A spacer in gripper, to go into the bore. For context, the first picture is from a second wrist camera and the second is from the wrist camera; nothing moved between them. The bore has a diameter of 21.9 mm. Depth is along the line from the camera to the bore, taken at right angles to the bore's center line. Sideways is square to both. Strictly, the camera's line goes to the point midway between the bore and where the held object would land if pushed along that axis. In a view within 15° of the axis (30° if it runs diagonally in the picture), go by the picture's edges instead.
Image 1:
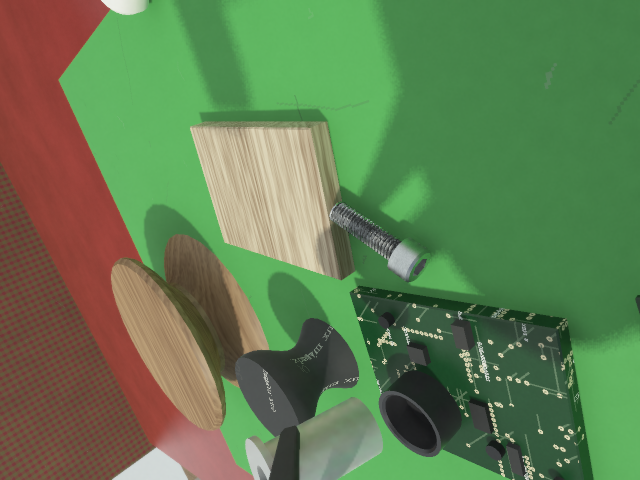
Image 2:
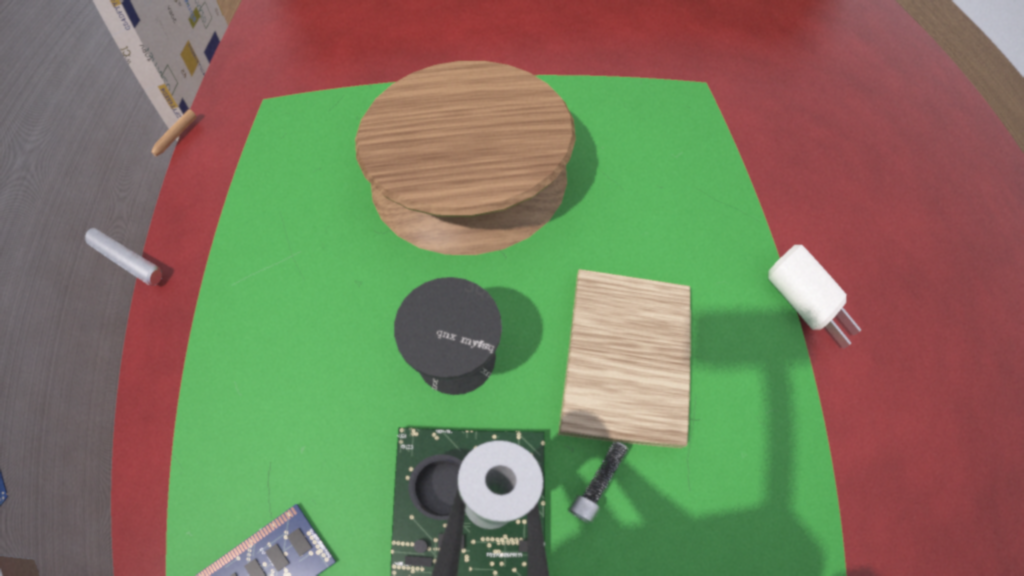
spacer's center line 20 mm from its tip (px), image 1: (307, 457)
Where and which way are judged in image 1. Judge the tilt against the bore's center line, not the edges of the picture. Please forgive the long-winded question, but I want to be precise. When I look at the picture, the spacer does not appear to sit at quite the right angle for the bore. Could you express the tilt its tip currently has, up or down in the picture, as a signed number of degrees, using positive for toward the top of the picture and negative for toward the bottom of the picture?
-12°
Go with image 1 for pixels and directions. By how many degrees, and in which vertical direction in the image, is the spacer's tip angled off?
12° down
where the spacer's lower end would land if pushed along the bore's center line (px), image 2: (491, 505)
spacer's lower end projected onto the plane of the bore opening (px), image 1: (410, 381)
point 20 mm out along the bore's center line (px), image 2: (434, 483)
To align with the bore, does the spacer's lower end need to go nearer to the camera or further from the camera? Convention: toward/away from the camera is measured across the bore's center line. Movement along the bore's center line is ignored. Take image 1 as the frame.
further
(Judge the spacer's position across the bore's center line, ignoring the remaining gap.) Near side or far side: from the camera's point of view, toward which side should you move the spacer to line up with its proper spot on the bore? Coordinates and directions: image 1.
Far side
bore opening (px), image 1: (408, 423)
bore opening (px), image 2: (441, 487)
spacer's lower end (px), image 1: (364, 425)
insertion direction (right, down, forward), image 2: [-0.01, 0.46, 0.89]
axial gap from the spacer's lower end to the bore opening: 22.7 mm
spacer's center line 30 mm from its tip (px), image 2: (499, 483)
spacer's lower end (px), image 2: (490, 504)
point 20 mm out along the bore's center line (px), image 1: (371, 462)
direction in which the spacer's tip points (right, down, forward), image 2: [-0.13, 0.61, 0.78]
